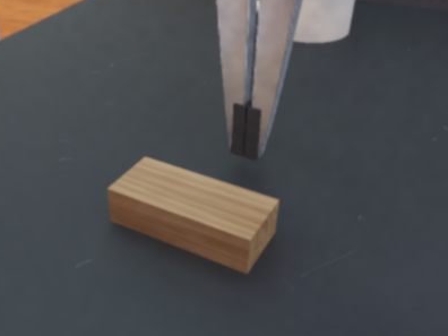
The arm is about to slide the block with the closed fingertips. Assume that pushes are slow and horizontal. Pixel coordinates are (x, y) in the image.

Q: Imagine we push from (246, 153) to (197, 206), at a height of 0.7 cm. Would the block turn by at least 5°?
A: No
